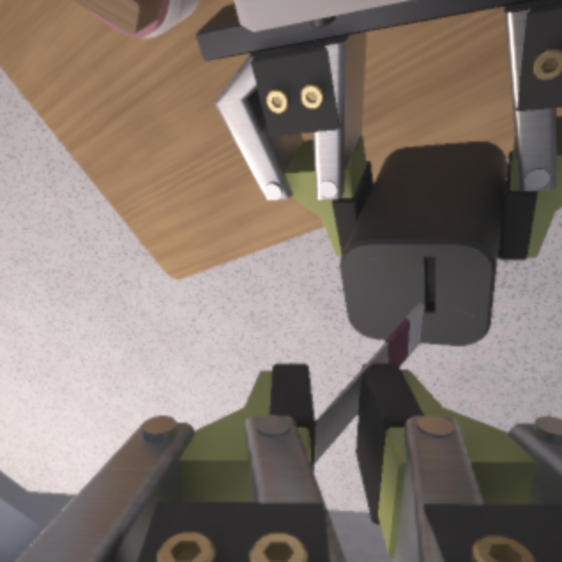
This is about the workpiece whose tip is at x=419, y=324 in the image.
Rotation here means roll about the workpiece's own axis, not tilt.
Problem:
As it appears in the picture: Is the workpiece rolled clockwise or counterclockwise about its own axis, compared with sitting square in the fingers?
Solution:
counterclockwise
